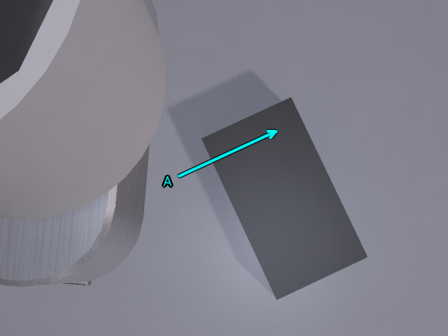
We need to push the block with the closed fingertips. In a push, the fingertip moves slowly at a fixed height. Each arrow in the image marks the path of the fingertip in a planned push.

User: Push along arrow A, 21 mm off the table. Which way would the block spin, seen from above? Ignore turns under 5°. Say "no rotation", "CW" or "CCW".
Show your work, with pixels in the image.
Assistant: The push goes from (179, 176) to (275, 131).
In the image, it goes mostly right.
The center of mass is at (283, 200).
The push's line passes above the center of mass.
Pushing right, above the center of mass, turns it clockwise.
Answer: CW
